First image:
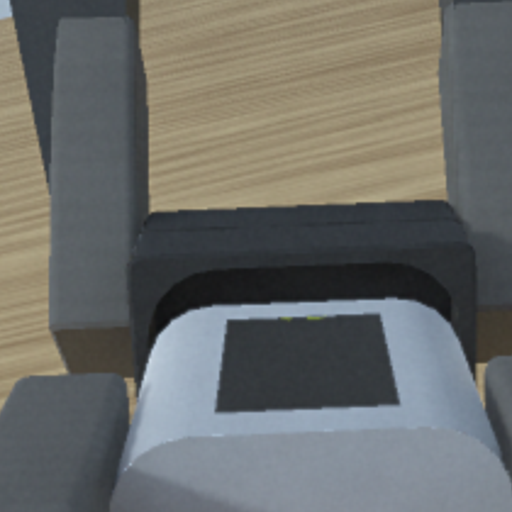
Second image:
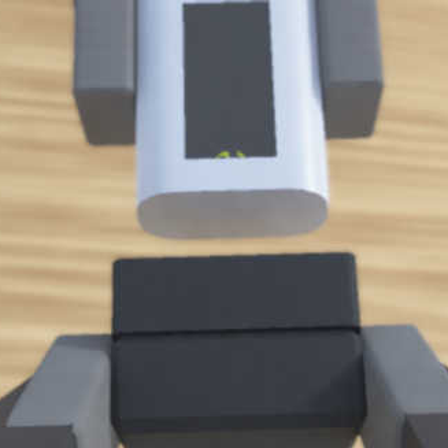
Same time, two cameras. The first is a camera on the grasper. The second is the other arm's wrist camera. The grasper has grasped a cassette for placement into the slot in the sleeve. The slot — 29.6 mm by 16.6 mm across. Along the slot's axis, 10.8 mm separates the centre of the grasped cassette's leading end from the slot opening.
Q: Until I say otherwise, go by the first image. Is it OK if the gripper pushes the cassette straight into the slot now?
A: Yes. It's lined up and straight, so push it straight in.
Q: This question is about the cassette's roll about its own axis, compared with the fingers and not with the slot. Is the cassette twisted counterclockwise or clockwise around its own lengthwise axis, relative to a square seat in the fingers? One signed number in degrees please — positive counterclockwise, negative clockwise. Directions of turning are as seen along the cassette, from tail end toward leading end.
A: 0.0
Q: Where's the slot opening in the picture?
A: (305, 351)
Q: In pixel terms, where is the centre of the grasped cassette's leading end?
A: (306, 383)
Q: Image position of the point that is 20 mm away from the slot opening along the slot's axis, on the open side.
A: (307, 414)
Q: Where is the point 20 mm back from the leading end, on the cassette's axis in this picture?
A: (309, 456)
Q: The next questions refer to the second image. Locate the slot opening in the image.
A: (234, 283)
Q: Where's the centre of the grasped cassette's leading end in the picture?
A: (232, 215)
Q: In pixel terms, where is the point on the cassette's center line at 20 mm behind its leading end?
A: (229, 98)
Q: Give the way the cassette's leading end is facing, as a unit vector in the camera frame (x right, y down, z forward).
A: [0.03, 0.95, -0.30]
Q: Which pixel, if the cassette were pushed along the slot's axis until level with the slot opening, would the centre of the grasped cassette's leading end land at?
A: (234, 283)
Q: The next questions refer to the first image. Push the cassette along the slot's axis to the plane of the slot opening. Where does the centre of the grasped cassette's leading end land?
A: (305, 351)
